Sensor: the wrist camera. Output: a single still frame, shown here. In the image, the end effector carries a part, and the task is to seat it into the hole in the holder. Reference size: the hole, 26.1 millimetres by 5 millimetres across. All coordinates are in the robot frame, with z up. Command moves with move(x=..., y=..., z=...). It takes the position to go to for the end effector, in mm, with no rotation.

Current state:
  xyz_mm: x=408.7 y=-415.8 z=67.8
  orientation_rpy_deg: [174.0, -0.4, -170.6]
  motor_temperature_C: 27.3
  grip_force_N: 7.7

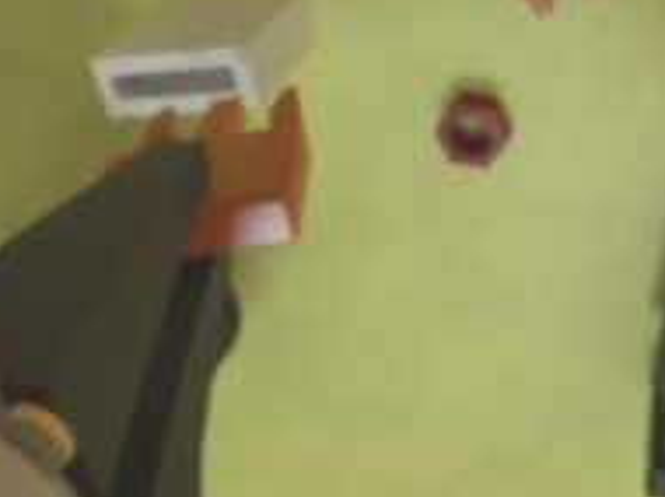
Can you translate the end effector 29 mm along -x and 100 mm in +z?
move(x=379.7, y=-415.8, z=167.8)
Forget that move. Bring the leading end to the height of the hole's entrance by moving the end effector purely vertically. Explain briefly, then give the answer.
Now at x=408.7 y=-415.8 z=67.8
Move by x=0.0 y=0.0 z=-10.6
x: 408.7 + 0.0 = 408.7
y: -415.8 + 0.0 = -415.8
z: 67.8 - 10.6 = 57.2
Answer: move(x=408.7, y=-415.8, z=57.2)
